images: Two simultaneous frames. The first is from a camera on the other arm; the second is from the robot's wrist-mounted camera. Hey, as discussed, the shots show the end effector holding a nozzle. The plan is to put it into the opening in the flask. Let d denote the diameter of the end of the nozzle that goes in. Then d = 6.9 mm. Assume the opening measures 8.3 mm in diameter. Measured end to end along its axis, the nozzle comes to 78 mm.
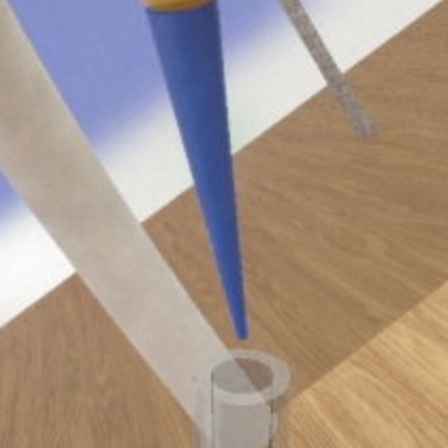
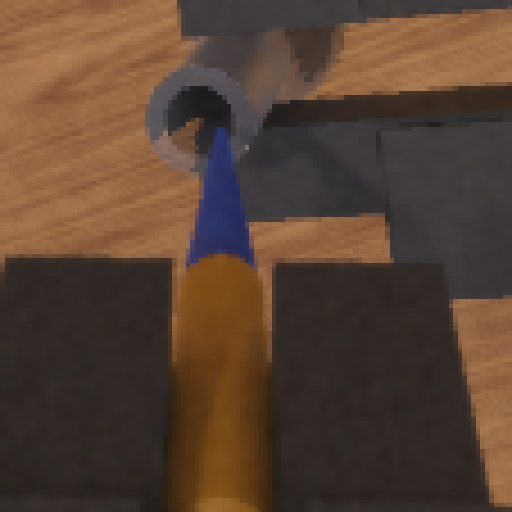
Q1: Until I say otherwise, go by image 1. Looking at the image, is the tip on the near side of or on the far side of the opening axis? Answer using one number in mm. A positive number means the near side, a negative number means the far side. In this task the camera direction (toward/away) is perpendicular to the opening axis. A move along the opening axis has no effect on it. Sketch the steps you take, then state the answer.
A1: Image 1: tip at (242, 337), opening at (242, 375)
Image 2: tip at (221, 133), opening at (199, 121)
Let g be the gap along the axis, d the offset away from image 1's camera, and s the offset to the right in image 1
s ≈ 0.0 mm
In image 1 it looks 4.7 mm out along the axis: 0.83 g + 0.56 d = 4.7
In image 2 it looks 2.7 mm across the axis (right is positive): -0.72 d - 0.69 s = 2.7
Solving: g = 8.2 mm, d = -3.8 mm
Final answer: 3.8
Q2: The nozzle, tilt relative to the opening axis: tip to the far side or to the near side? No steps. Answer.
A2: Far side
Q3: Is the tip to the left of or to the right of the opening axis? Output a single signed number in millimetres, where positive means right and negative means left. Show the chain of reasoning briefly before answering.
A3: Tip at (242, 337), opening at (242, 375)
Gap along the axis ≈ 8.2 mm
Pushed straight in, it lands at (242, 392)
Its miss has a component of 0.0 px left
Scale that way ≈ 7.67 px/mm
Offset = 0.0 / 7.67 = 0.0 mm
Final answer: 0.0
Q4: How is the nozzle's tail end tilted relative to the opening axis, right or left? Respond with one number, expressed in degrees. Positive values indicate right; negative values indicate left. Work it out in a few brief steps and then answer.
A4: Tip at (242, 337)
30 mm back along its center line: (199, 104)
If it were straight, that would be at (243, 90)
The difference has a component of 43.2 px left
At about 9.77 px/mm, that's 43.2 / 9.77 = 4.4 mm
Its tail end leans asin(4.4 / 30) = 8° that way, so its tip points right
Final answer: -8
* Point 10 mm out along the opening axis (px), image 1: (242, 309)
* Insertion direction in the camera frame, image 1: [0.00, 0.89, 0.45]
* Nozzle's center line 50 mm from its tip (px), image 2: (220, 346)
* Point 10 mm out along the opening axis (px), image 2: (185, 139)
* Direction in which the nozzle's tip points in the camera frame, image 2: [0.00, -0.17, 0.99]
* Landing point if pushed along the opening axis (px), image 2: (231, 118)
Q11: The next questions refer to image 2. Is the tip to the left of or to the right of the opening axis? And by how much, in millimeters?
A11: Right, 3.8 mm
